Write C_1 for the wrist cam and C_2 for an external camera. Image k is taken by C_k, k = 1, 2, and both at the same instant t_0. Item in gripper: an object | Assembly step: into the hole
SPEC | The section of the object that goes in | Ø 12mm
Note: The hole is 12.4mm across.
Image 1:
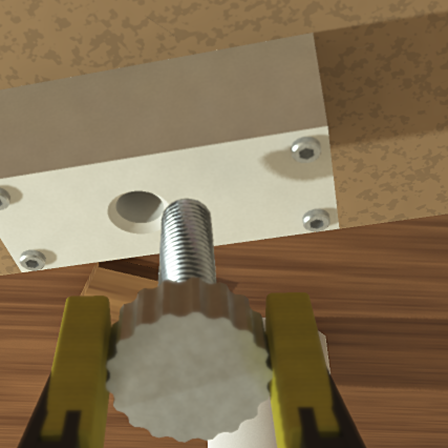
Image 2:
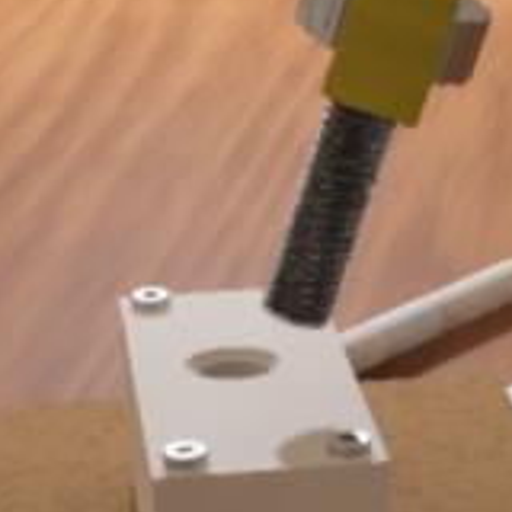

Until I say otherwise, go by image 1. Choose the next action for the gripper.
Swing the object's back end 19.7° away from the viewer, pivoting on its tip. Shift the object 11 mm to the left and 13 mm away from the viewer. Then guide it straight in.
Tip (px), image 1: (186, 219)
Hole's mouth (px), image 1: (139, 213)
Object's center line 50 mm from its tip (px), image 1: (188, 355)
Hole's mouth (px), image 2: (233, 362)
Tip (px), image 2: (294, 313)
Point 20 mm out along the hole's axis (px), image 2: (226, 248)
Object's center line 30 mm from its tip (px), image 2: (350, 144)
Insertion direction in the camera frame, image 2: [-0.01, 0.90, 0.44]
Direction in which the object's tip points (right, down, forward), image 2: [-0.35, 0.84, 0.42]
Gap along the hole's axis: 13 mm
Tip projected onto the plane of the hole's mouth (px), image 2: (297, 387)
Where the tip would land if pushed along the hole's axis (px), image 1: (186, 179)
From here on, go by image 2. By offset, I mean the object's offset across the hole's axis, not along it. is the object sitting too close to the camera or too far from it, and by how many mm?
too close to the camera, 13 mm
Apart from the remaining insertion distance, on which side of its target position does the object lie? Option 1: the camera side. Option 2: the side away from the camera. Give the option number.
1
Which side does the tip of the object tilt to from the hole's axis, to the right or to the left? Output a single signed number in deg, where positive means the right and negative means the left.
-19.5
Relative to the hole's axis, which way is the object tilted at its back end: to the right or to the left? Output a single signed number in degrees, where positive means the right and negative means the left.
19.5
